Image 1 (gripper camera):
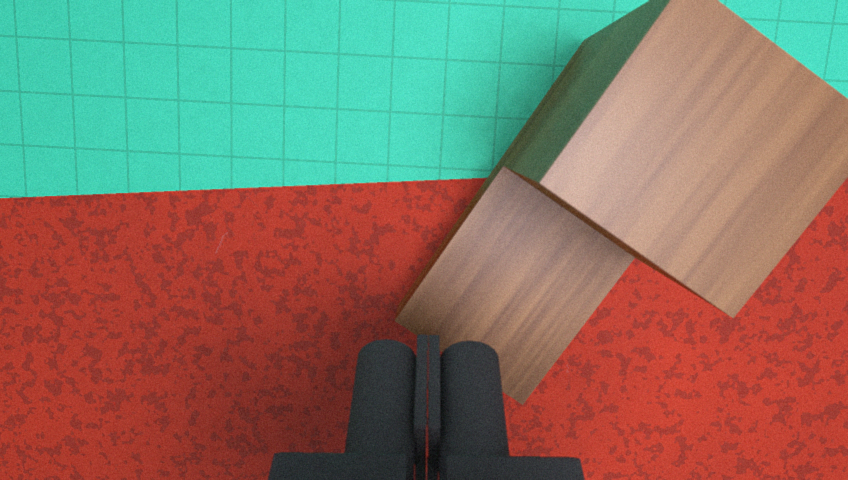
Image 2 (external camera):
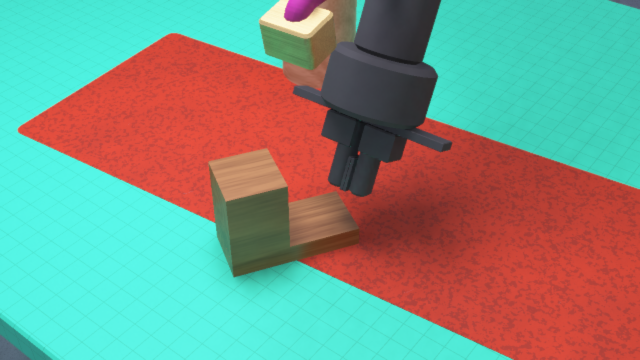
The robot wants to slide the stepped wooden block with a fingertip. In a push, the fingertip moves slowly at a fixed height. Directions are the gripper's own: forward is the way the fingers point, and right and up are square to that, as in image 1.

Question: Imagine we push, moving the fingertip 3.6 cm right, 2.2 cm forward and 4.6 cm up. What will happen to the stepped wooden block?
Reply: It slides, and turns clockwise by about 15° (seen from above).

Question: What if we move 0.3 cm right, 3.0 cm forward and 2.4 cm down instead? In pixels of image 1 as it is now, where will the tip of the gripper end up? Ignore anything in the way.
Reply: [439, 341]

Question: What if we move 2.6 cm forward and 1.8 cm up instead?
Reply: [429, 229]

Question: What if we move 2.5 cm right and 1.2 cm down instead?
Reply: [533, 398]

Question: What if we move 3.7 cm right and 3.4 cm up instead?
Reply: [622, 244]

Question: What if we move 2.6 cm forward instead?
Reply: [429, 287]

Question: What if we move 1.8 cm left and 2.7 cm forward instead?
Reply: [358, 284]

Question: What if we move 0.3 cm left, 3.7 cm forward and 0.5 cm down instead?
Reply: [420, 275]
